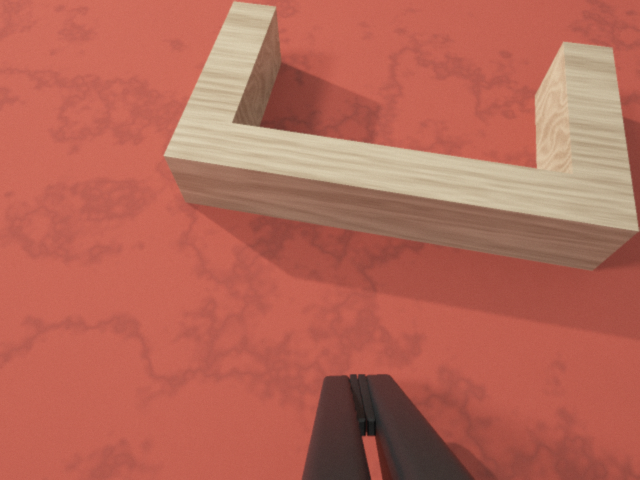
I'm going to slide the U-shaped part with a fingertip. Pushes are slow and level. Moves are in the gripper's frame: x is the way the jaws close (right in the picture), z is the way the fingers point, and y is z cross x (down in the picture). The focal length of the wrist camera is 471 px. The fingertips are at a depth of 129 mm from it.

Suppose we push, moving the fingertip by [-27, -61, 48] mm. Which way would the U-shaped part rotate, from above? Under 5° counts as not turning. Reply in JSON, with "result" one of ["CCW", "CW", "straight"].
{"result": "CW"}

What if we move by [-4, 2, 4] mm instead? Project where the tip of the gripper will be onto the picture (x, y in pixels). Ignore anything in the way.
[342, 381]
